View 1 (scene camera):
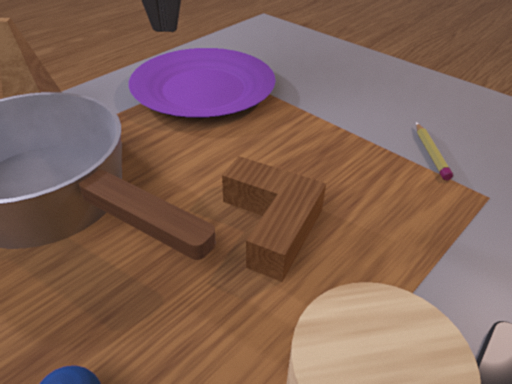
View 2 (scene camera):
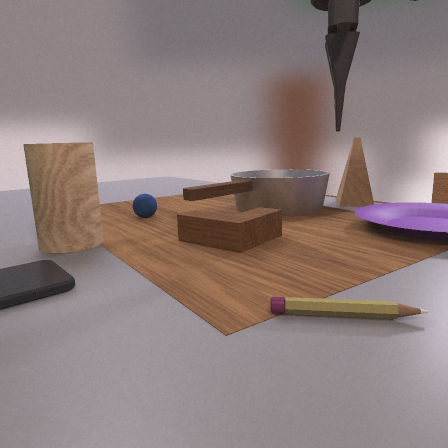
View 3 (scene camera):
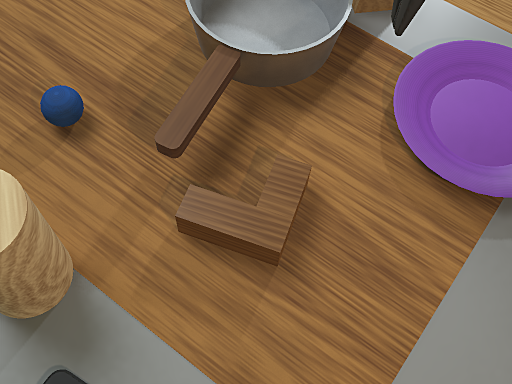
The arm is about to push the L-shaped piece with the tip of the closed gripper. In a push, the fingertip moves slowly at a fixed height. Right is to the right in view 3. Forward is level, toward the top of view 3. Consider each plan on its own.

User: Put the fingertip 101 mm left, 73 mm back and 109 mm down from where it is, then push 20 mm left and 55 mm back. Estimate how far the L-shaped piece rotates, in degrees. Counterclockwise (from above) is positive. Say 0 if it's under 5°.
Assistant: 20

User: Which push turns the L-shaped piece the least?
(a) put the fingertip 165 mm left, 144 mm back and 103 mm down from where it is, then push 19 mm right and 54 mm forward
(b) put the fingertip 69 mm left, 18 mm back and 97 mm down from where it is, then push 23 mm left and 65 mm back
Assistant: (b)

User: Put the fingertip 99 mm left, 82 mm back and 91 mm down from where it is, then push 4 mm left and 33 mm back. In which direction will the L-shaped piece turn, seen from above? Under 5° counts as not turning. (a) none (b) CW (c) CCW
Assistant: a

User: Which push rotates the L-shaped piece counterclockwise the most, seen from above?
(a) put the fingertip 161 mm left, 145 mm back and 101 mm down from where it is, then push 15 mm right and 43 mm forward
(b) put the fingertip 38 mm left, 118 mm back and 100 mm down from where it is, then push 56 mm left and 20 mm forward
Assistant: (b)

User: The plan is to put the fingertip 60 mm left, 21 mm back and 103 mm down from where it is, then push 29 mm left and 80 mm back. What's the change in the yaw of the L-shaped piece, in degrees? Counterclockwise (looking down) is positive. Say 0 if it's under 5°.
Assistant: -19
